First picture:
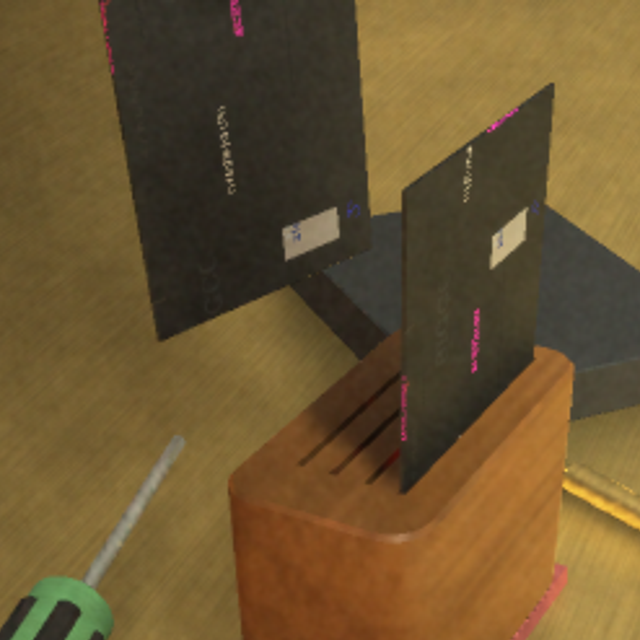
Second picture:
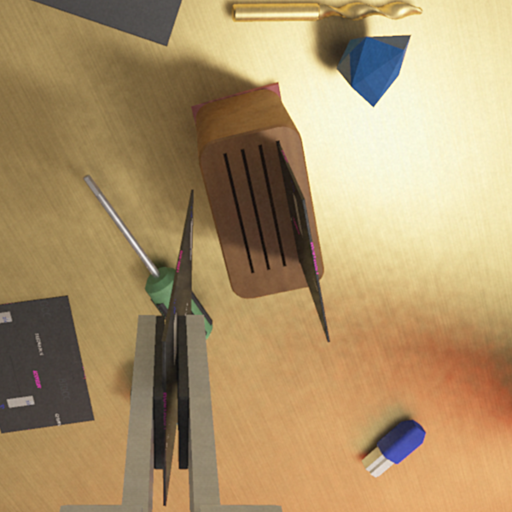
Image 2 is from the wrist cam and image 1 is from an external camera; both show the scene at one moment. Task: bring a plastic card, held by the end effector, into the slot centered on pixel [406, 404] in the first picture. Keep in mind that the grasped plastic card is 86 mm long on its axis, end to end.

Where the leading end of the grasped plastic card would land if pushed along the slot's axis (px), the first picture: [276, 380]
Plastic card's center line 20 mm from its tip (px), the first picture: [258, 184]
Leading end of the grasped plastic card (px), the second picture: [191, 255]
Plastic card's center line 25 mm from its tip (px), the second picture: [185, 292]
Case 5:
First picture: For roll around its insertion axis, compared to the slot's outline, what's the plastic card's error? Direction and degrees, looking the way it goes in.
Clockwise 15°
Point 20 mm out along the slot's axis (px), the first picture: [407, 304]
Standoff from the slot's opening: 18.3 mm
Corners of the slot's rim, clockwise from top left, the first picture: [331, 471], [464, 345], [470, 346], [339, 473]
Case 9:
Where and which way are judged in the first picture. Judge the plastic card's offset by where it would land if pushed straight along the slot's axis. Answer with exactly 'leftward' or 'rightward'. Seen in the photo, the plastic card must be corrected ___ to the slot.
rightward
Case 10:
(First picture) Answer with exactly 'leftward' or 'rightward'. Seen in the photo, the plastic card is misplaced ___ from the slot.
leftward
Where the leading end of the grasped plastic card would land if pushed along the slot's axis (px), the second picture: [190, 232]
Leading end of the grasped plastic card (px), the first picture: [271, 292]
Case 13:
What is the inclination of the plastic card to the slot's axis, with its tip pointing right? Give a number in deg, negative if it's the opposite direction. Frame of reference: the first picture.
3
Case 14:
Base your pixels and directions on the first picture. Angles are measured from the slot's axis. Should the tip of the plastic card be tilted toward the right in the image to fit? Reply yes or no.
no
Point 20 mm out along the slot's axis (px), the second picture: [262, 236]
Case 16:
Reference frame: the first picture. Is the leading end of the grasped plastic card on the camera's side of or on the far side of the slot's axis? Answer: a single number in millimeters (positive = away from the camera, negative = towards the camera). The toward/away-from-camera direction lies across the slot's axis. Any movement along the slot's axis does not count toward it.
11.8
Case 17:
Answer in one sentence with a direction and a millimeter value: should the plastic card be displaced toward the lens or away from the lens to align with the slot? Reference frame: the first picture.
It should be displaced 11.8 mm toward the lens.
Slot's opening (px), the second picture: [256, 212]
